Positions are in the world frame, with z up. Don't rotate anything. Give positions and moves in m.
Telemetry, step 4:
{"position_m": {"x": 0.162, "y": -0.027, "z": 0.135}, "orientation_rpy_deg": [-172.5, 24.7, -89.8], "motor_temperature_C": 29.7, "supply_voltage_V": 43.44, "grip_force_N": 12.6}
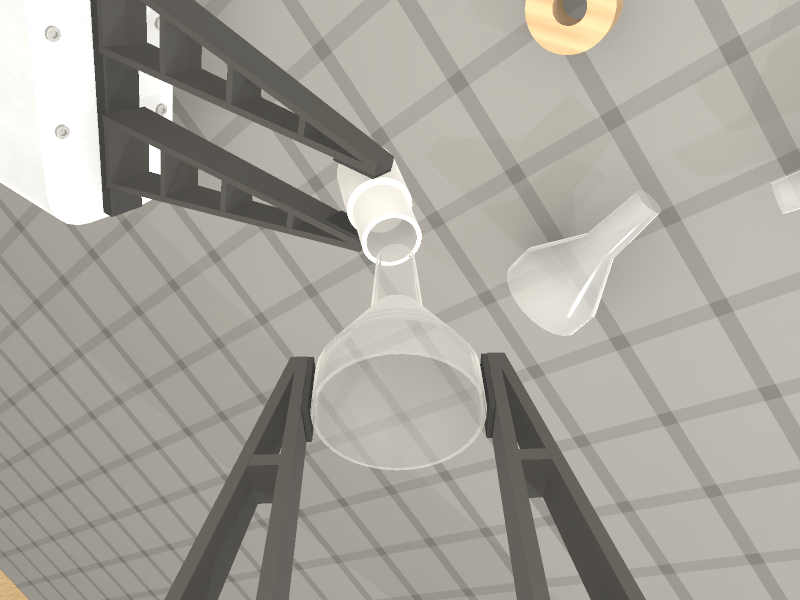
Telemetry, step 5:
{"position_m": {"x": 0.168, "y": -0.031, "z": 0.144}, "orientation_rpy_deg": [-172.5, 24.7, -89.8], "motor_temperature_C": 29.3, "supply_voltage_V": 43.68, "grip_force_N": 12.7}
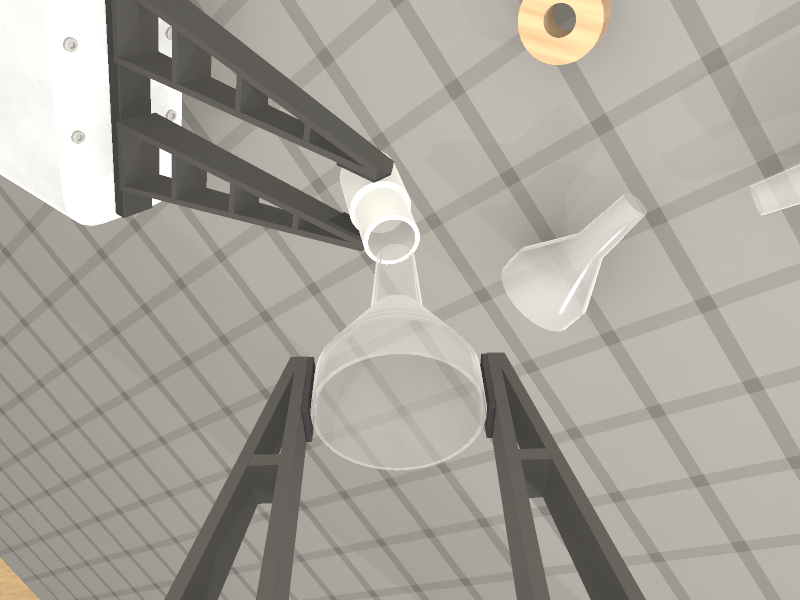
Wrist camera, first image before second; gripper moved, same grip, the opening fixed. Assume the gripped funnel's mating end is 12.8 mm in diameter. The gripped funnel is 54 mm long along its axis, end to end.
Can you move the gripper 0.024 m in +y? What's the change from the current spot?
{"x": 0.000, "y": 0.024, "z": 0.000}
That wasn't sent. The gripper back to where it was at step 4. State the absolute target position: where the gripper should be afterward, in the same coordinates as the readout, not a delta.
{"x": 0.162, "y": -0.027, "z": 0.135}
